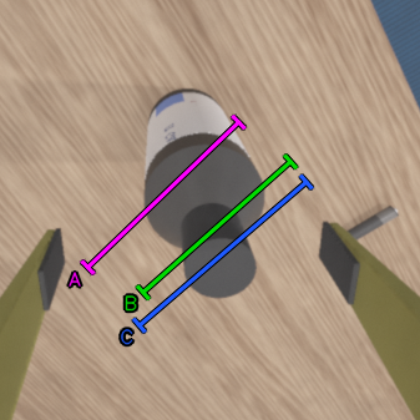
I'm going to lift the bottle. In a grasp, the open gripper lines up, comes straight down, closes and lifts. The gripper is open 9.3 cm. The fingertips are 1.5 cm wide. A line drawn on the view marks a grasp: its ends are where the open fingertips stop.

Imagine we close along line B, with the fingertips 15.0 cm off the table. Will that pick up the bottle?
Yes
